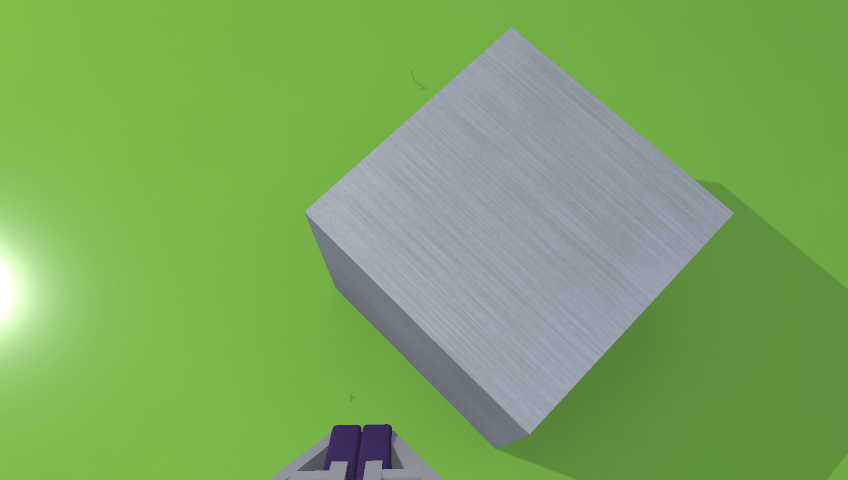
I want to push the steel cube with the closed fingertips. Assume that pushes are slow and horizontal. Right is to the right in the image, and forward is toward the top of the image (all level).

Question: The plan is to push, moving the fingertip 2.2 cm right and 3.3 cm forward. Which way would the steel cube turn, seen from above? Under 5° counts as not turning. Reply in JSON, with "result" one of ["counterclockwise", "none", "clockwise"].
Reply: {"result": "none"}
